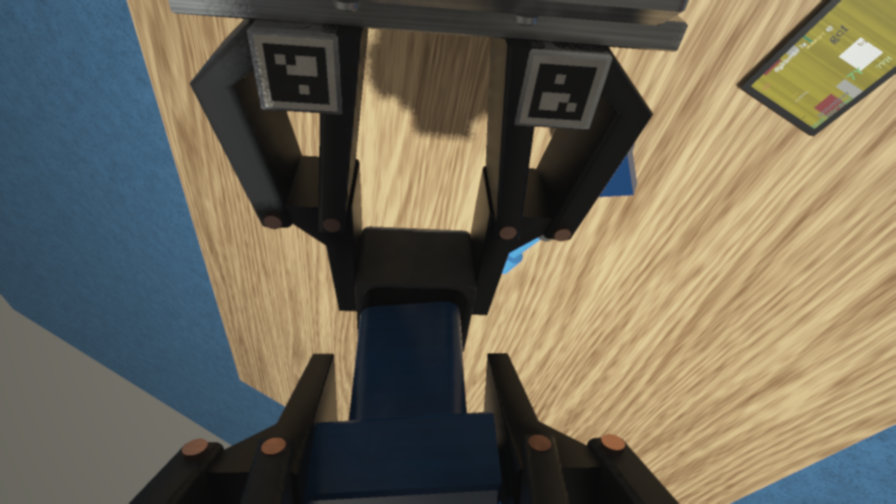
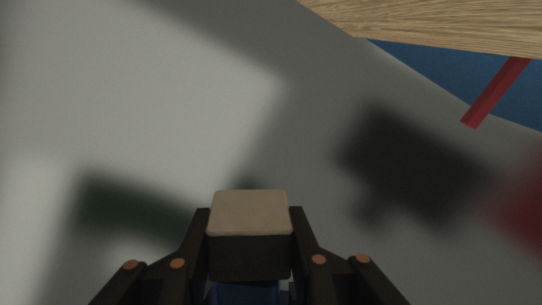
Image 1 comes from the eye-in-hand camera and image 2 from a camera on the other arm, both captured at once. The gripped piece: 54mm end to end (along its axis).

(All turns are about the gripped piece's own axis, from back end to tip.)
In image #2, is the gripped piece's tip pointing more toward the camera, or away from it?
toward

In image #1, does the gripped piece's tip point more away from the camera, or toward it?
away

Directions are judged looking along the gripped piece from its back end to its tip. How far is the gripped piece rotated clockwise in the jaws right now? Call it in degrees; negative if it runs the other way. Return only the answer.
-7
